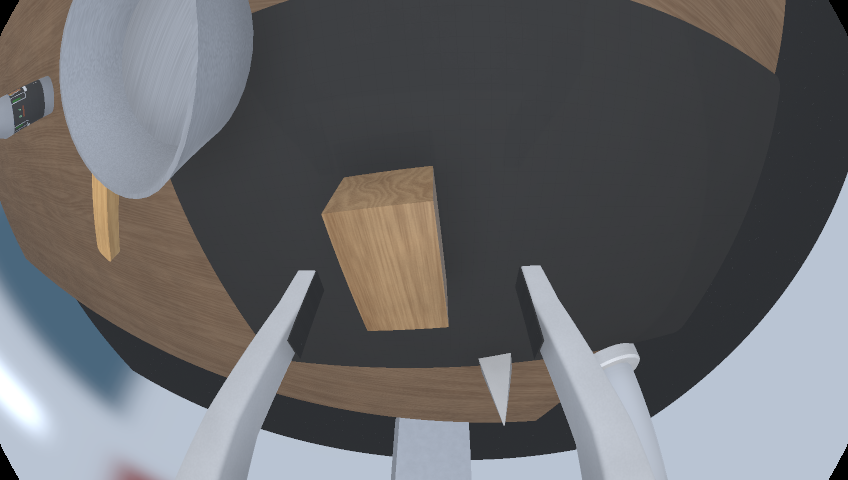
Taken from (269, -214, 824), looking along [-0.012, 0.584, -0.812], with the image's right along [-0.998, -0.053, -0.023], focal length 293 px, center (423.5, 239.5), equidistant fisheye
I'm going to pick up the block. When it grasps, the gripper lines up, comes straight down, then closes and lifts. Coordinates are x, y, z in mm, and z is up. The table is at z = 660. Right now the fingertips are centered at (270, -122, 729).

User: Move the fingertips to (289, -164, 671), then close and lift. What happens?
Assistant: The fingers miss it, and close on air.

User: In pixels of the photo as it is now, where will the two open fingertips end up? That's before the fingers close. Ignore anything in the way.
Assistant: (310, 155) and (473, 145)

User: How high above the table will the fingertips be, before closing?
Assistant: 11 mm
